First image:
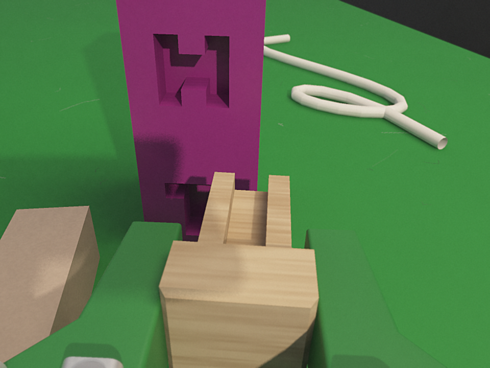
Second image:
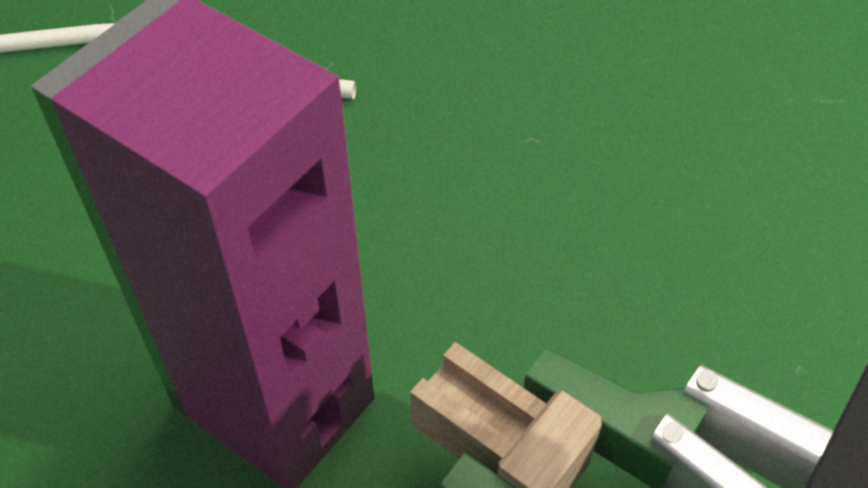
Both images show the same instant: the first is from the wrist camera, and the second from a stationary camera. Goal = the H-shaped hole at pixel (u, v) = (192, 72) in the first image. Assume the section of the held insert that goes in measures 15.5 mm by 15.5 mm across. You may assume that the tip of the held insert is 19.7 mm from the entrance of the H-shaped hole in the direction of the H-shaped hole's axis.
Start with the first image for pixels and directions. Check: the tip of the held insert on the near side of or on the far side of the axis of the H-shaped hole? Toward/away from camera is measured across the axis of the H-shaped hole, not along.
far side
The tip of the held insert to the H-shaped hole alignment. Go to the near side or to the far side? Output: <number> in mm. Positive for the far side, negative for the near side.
-19
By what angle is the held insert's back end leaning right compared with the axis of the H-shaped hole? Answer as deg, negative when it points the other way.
-2
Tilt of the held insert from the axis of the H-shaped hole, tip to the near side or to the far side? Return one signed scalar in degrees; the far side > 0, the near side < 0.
-1
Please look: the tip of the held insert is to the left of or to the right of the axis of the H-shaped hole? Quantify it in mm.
right, 18 mm
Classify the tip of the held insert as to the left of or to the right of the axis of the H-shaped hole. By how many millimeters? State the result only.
right, 18 mm
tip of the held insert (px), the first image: (250, 204)
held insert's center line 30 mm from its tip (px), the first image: (239, 315)
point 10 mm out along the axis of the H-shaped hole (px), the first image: (186, 87)
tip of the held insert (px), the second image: (433, 383)
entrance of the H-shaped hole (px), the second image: (312, 330)
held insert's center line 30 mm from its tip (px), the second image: (544, 462)
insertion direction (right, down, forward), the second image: [-0.80, -0.47, 0.36]
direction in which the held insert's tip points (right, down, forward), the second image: [-0.78, -0.50, 0.36]
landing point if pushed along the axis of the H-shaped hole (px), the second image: (363, 338)
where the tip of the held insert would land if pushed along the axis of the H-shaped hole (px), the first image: (252, 159)
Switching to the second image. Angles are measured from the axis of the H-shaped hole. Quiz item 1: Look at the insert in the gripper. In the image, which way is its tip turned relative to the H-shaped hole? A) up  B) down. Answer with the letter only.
A
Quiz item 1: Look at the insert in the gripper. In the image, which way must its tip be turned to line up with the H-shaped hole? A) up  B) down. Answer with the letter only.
B
